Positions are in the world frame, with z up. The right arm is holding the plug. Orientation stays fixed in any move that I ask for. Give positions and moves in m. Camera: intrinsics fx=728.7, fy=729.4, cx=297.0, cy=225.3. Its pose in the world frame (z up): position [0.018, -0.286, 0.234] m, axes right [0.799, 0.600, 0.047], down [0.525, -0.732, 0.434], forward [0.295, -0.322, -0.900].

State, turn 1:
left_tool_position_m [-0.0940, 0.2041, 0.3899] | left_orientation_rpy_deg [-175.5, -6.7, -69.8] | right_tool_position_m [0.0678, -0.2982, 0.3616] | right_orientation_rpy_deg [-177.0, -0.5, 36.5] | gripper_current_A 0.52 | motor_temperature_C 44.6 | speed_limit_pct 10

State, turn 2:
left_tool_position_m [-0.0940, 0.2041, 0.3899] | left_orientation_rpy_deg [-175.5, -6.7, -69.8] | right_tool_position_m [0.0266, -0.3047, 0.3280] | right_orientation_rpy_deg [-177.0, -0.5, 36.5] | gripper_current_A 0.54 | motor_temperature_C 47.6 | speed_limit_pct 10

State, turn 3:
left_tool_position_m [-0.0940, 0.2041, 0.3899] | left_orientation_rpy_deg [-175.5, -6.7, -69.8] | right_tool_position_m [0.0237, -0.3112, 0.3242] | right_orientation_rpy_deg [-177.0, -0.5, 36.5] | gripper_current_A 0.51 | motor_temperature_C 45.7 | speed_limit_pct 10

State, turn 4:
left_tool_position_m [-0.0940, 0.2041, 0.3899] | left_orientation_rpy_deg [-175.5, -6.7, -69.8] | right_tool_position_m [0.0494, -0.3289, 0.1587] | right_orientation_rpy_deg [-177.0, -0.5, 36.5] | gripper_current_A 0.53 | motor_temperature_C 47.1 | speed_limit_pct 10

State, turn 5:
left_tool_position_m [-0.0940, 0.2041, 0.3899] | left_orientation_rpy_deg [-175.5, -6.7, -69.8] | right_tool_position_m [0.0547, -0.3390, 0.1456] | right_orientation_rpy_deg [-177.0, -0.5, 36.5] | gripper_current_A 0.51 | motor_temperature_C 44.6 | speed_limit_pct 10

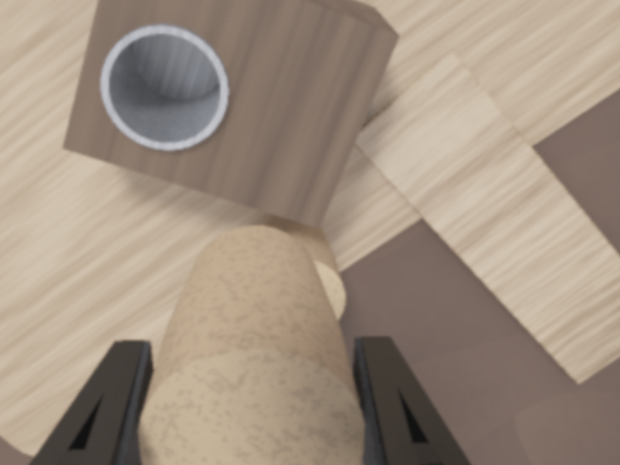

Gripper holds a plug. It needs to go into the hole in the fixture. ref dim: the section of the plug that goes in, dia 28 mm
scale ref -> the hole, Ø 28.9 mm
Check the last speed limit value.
10%
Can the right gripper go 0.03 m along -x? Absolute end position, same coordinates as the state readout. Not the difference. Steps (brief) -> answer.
Now at [0.0547, -0.3390, 0.1456]
Move by [-0.0300, 0.0000, 0.0000]
x: 0.0547 - 0.0300 = 0.0247
y: -0.3390 + 0.0000 = -0.3390
z: 0.1456 + 0.0000 = 0.1456
Answer: [0.0247, -0.3390, 0.1456]
